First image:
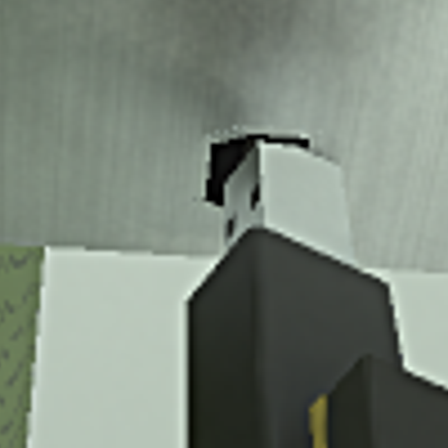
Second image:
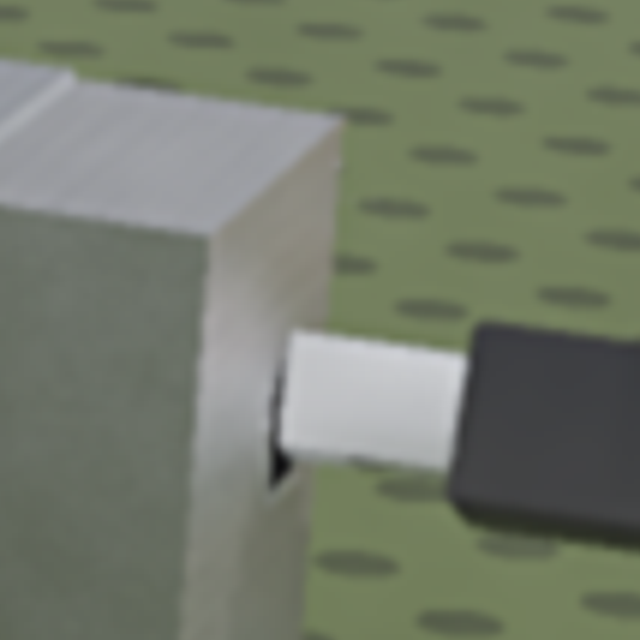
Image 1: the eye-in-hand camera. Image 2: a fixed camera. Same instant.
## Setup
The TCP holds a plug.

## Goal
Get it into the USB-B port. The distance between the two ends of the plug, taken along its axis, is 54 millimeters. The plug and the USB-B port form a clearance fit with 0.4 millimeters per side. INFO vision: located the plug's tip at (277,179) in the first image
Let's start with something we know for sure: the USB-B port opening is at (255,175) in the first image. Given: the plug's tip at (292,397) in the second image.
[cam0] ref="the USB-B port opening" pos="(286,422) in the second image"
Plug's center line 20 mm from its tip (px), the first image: (295,380)
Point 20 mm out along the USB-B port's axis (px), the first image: (270,370)
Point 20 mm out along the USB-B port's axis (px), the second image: (579,468)
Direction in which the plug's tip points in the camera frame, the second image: [-0.96, -0.11, 0.26]
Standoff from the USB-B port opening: 0.3 mm
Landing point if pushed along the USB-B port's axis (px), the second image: (288,396)
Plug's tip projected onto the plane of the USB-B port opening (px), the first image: (277,176)
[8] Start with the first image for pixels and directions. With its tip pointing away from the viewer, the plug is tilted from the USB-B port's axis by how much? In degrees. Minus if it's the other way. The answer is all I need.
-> -1.4
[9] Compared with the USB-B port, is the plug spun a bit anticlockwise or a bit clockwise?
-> clockwise
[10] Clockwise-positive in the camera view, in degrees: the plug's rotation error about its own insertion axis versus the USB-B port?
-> 25.6°
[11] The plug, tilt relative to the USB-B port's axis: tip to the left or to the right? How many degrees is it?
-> Right, 0.3°
